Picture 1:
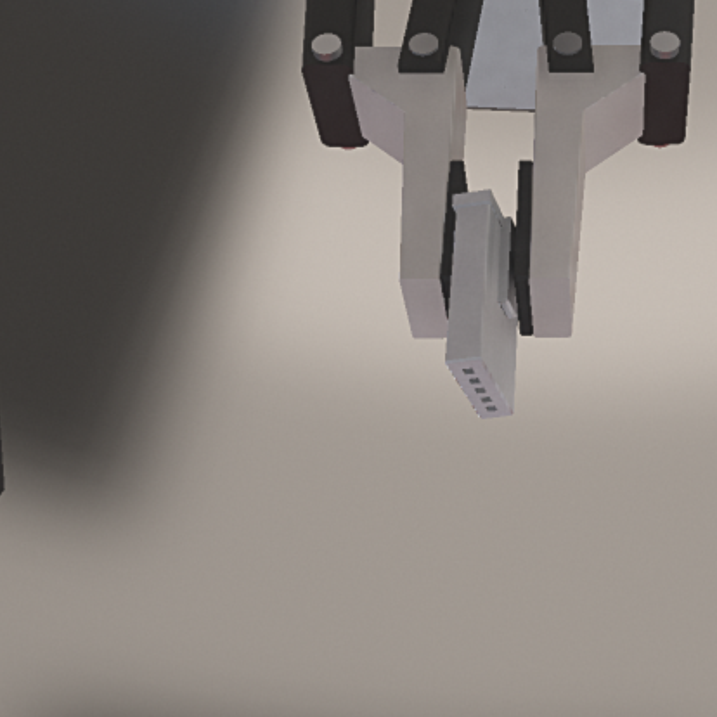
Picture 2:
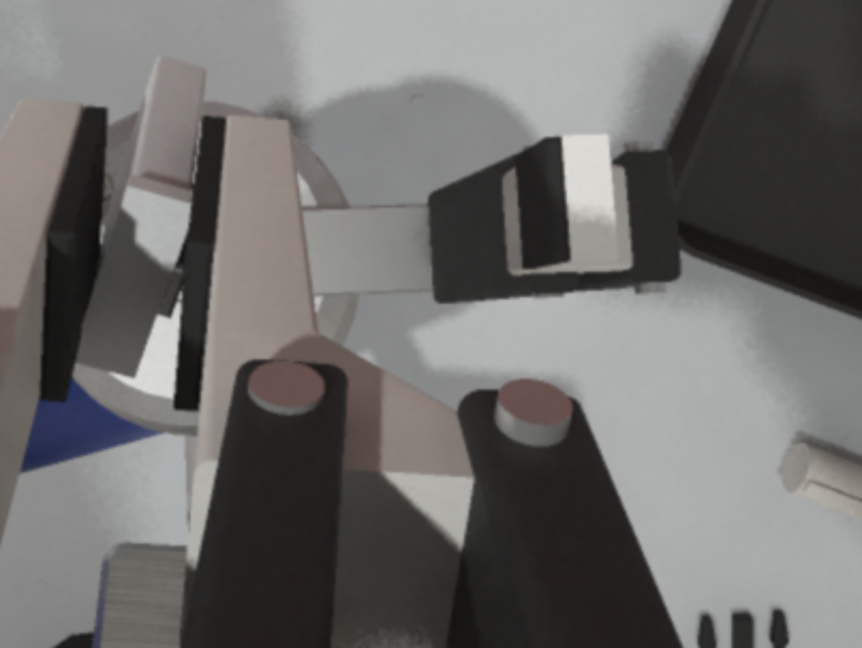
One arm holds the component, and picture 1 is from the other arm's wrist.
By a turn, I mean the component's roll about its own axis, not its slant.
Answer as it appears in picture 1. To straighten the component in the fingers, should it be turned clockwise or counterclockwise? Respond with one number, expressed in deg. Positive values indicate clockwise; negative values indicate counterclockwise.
13
